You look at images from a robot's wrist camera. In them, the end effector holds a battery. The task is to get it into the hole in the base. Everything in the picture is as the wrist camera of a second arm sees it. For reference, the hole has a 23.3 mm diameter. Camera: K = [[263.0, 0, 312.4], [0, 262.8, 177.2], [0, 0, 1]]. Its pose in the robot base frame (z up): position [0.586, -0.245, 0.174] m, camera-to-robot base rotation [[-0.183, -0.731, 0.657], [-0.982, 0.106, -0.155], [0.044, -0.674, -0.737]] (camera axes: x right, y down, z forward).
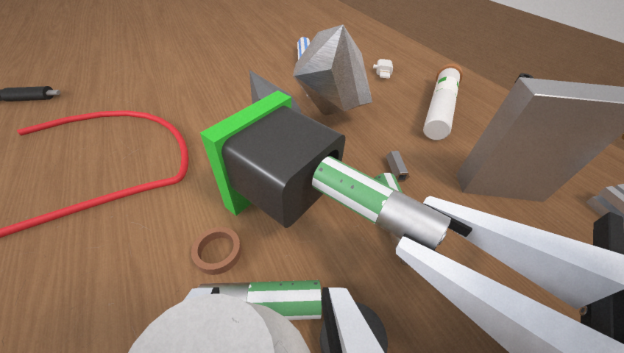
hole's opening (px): [328, 165]
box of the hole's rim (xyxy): [317, 149, 338, 181]
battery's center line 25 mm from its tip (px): [359, 192]
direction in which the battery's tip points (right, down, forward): [-0.79, -0.46, 0.40]

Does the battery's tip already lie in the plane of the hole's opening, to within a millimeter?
no
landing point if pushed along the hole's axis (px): [315, 167]
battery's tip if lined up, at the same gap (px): [335, 169]

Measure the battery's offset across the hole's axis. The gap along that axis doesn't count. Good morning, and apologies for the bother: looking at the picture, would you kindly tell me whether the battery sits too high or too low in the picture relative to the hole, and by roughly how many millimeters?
Too low, by 5 mm

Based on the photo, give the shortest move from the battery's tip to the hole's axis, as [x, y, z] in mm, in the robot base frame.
[9.9, -11.4, -9.5]

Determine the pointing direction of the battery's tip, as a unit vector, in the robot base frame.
[0.74, 0.67, -0.03]

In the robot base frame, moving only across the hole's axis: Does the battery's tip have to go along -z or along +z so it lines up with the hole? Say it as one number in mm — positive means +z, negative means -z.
-10

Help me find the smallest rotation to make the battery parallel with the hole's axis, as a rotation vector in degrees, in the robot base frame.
[1, -1, -1]

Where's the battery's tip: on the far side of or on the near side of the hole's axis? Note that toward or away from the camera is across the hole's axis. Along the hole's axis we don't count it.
near side

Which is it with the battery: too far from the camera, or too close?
Too close to the camera, 17 mm.

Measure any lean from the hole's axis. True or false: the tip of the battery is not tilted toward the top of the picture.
True

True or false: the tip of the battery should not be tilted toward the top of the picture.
False
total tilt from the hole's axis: 2°
